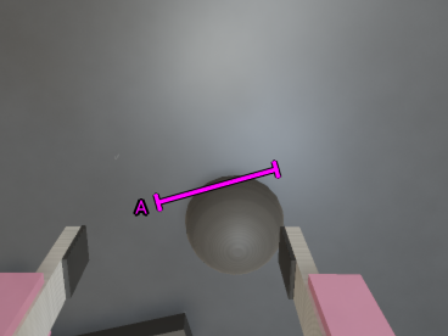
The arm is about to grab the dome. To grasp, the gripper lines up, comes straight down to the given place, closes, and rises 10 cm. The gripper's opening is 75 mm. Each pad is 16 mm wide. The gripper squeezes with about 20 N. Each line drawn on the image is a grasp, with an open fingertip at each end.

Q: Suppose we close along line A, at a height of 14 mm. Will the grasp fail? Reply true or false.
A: true
